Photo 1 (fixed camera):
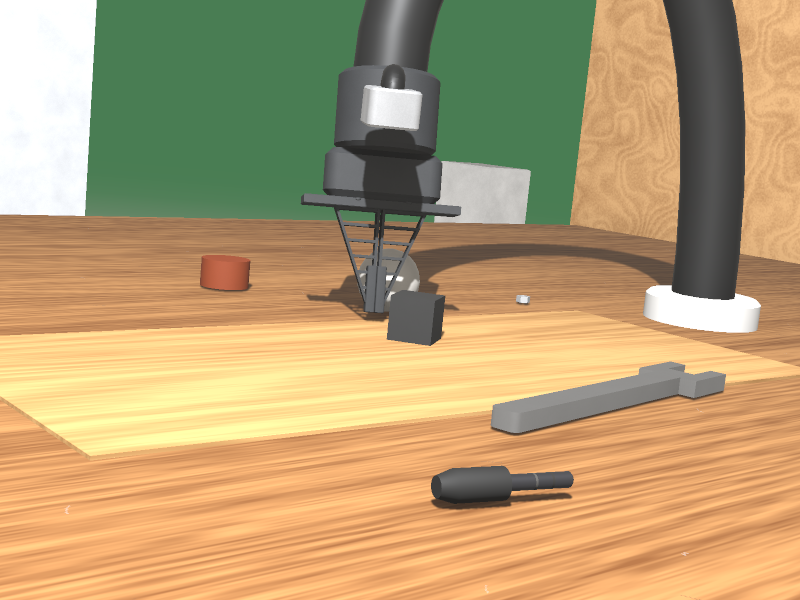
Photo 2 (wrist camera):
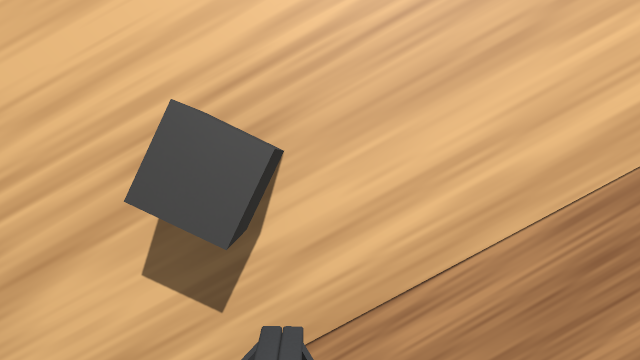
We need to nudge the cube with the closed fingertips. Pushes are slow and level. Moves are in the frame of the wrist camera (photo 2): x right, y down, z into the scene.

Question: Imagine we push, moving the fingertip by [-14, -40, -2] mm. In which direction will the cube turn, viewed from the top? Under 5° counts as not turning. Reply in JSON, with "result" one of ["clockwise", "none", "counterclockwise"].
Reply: {"result": "none"}

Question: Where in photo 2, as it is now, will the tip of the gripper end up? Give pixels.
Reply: [235, 208]

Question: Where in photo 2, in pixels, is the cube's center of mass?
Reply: [213, 173]
